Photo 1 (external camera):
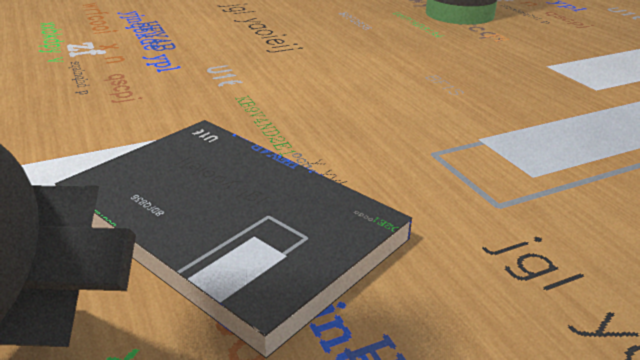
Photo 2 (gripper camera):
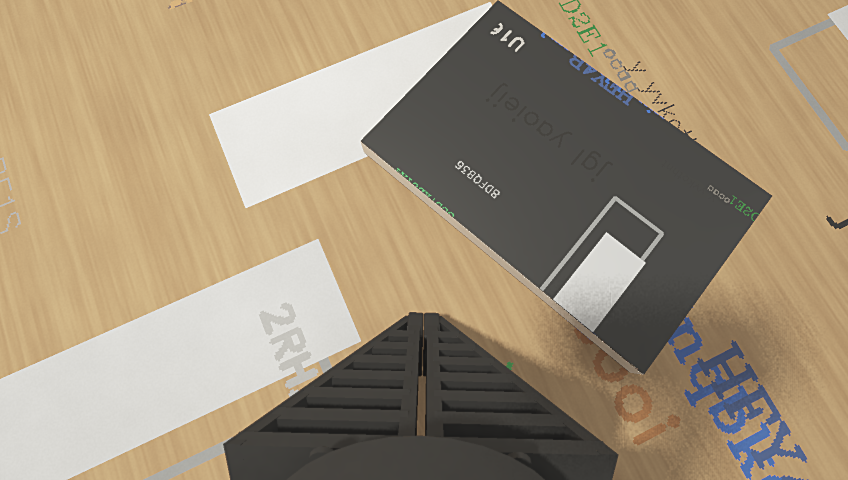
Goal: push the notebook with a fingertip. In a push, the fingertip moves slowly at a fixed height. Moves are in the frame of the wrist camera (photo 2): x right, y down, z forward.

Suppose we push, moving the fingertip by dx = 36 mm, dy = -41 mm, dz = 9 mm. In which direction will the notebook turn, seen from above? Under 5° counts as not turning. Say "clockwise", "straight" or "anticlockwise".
straight
